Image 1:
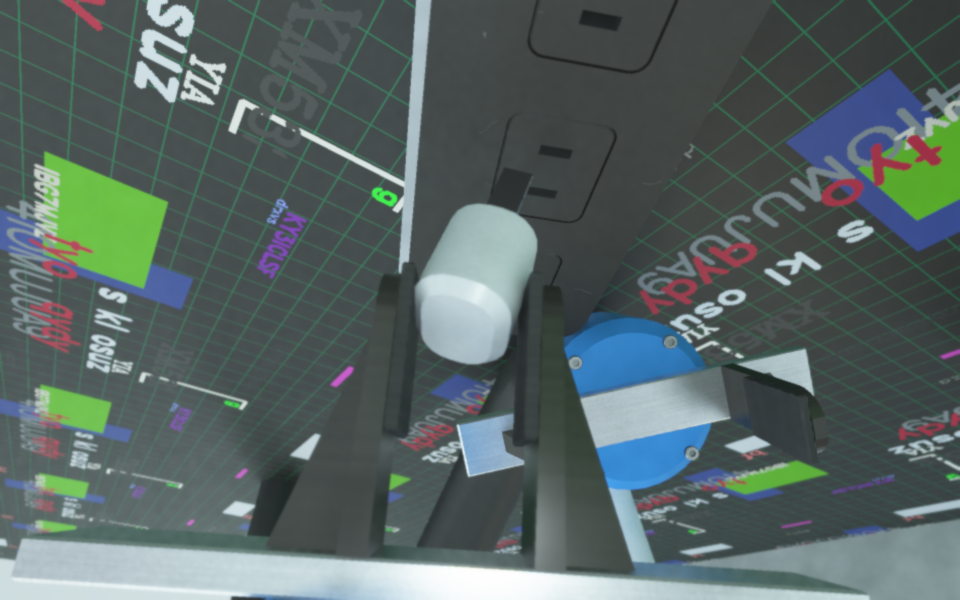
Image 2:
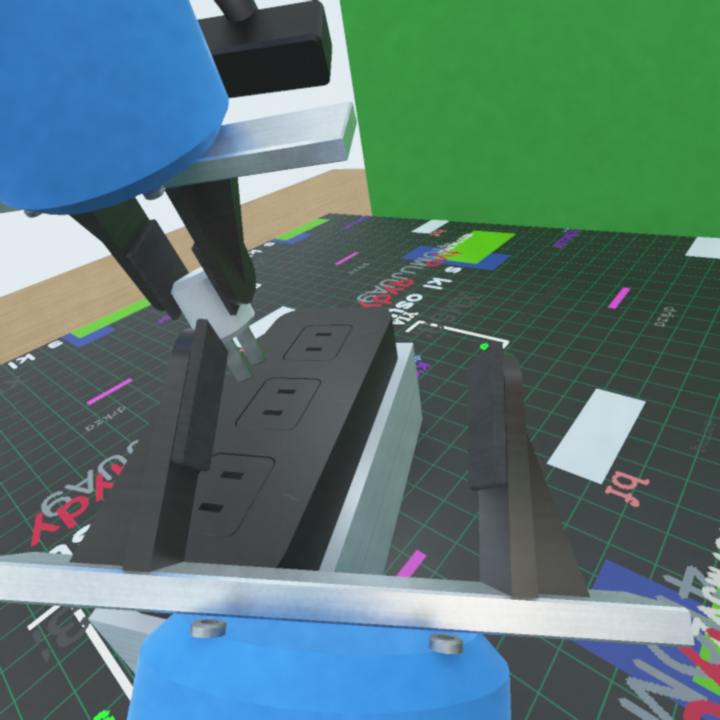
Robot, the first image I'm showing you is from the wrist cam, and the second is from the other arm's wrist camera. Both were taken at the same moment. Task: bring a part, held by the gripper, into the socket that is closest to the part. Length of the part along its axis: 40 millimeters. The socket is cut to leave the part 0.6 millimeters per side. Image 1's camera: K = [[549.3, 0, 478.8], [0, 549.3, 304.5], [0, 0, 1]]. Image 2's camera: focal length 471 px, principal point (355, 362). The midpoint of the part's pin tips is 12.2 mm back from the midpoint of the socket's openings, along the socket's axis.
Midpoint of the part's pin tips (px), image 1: (514, 196)
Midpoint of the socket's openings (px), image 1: (548, 173)
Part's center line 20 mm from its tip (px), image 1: (489, 255)
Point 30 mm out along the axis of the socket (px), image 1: (551, 270)
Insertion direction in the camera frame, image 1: [0.05, -0.81, 0.58]
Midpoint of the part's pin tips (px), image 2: (253, 371)
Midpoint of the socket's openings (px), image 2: (279, 401)
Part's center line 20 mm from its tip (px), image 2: (226, 323)
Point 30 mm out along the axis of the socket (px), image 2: (257, 332)
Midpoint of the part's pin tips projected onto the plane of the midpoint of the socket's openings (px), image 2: (262, 397)
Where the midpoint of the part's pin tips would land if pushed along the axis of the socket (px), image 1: (515, 159)
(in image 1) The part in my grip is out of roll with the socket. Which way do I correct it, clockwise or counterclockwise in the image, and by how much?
Clockwise, by 6°.
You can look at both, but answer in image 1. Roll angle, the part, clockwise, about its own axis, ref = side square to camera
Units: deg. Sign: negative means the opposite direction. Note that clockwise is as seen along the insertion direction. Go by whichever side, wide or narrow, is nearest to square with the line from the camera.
-12
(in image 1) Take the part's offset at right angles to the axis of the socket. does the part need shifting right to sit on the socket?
yes
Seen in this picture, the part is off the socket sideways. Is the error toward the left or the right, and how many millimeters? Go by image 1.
Toward the left, 7.7 mm
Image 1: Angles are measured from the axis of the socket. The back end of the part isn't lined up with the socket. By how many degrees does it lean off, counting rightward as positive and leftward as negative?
-14°
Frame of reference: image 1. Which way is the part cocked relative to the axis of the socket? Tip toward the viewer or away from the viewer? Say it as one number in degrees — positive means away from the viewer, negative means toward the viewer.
7
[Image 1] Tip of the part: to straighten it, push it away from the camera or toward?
Toward
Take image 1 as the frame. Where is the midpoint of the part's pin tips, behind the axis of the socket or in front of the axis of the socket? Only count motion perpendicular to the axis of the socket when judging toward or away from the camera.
In front
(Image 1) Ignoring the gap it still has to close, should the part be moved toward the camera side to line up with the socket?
No
